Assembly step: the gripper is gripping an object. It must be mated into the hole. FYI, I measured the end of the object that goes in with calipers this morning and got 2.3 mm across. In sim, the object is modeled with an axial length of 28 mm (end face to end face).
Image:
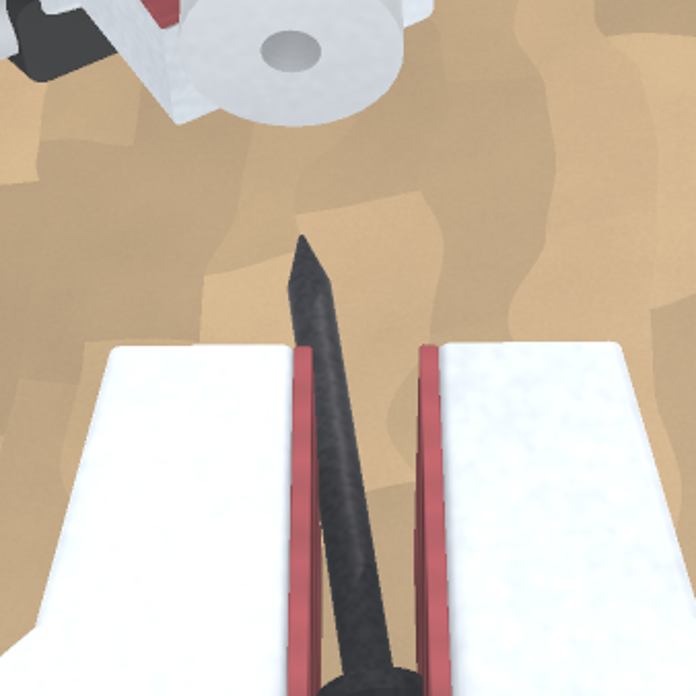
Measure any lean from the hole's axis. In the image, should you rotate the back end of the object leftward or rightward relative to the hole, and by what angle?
Leftward, 7.2°

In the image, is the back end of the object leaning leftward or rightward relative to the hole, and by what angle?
Rightward, 7.2°

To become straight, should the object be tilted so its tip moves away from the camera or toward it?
It should be tilted so its tip moves toward the camera.

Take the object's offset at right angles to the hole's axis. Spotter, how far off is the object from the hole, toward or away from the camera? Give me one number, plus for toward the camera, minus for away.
-7.9 mm

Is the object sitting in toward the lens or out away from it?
out

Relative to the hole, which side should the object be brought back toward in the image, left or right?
Left
